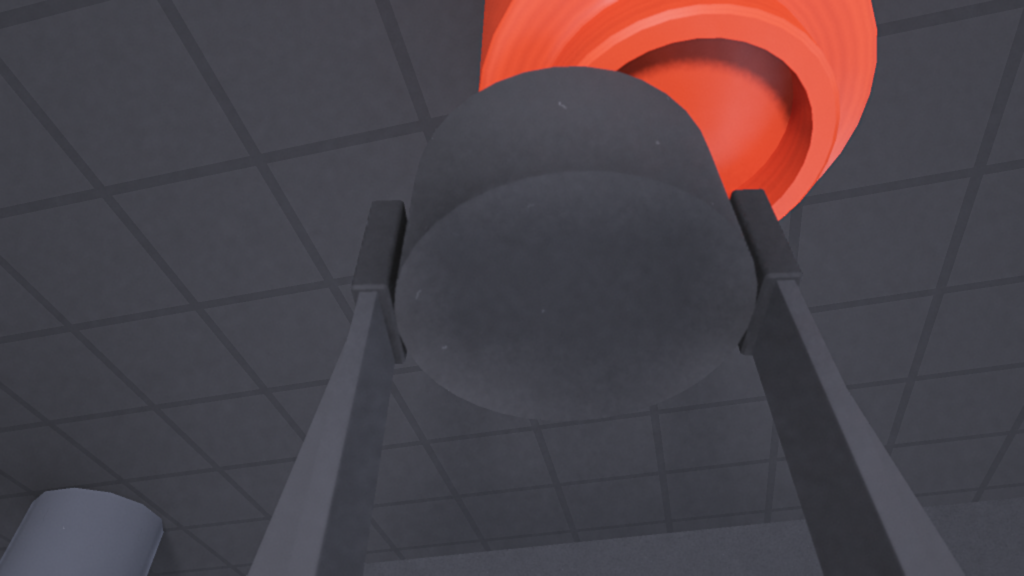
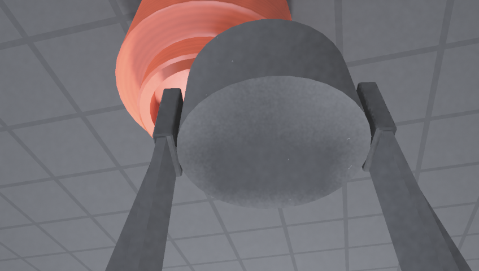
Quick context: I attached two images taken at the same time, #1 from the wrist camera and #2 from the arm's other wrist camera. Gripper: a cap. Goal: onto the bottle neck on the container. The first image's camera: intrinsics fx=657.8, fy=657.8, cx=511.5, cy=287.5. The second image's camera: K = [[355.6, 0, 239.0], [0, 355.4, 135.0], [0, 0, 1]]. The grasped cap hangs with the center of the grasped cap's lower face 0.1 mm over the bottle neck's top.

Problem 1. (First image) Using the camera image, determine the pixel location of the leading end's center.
(562, 205)
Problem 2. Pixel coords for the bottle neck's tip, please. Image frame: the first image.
(685, 156)
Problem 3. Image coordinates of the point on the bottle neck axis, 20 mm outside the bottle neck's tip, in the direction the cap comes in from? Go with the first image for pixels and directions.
(708, 224)
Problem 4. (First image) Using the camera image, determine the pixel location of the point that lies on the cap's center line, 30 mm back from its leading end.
(573, 317)
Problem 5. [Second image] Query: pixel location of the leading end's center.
(266, 93)
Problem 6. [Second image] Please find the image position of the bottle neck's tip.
(208, 116)
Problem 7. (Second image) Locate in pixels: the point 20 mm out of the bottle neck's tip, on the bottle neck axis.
(204, 154)
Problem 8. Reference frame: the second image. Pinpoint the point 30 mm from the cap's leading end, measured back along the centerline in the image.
(272, 153)
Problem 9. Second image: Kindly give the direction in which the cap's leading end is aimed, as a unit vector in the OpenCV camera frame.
[0.00, -0.70, 0.71]
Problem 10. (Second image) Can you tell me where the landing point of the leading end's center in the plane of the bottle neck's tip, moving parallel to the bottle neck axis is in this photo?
(266, 93)
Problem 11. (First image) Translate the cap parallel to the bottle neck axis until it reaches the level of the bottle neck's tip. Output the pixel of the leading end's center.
(562, 205)
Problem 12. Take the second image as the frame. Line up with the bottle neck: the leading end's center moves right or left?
Left
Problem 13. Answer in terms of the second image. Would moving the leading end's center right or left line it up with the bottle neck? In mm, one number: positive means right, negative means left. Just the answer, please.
-22.1
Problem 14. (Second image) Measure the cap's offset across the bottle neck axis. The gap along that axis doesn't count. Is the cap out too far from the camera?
No
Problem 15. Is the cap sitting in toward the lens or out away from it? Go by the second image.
in
